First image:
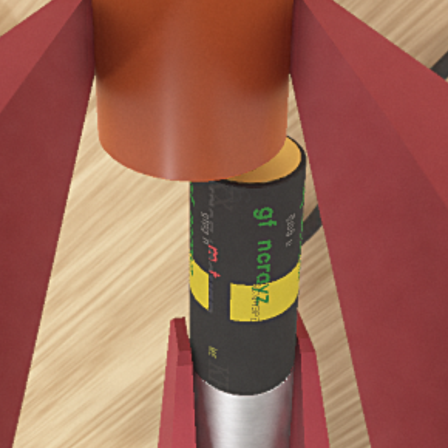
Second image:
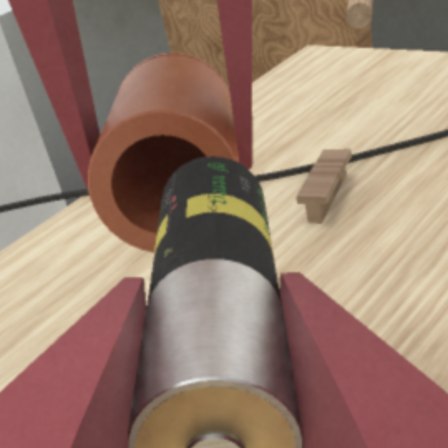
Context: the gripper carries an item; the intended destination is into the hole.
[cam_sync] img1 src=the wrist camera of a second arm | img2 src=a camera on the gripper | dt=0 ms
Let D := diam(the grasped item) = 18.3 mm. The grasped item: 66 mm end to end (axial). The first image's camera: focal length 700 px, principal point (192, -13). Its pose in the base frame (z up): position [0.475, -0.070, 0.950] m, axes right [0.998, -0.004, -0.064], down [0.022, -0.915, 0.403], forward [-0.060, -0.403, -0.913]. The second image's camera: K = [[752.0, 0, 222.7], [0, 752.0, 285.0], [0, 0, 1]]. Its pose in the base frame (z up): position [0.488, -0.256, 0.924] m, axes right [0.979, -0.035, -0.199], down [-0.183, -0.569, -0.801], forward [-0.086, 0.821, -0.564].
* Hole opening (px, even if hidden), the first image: (192, 129)
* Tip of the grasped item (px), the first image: (247, 152)
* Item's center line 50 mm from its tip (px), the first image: (240, 398)
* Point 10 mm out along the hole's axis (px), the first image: (192, 187)
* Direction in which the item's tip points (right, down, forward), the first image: [0.00, -0.95, -0.31]
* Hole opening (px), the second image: (164, 186)
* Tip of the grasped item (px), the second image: (213, 204)
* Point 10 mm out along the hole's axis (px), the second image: (161, 207)
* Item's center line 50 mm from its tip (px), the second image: (214, 367)
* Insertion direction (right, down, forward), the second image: [-0.01, -0.49, 0.87]
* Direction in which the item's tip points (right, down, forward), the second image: [-0.01, -0.49, 0.87]
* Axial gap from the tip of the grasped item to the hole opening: 5.4 mm
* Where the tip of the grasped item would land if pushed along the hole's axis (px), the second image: (213, 193)
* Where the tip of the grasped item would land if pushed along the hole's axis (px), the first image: (248, 121)
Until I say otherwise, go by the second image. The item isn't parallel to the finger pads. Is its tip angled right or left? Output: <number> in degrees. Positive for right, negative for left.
1
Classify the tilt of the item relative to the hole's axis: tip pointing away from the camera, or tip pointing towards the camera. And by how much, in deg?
0°
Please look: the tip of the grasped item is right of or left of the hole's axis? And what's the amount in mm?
Right, 9.1 mm
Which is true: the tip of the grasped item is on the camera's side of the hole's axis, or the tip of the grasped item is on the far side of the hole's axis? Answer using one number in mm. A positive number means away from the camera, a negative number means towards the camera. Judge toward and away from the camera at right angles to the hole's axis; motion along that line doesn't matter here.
0.6
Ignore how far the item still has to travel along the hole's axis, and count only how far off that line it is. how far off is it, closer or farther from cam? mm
farther, 0.6 mm
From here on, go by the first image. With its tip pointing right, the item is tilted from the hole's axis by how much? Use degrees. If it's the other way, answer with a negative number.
0
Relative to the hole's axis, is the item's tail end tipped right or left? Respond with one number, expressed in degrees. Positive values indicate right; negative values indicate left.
0
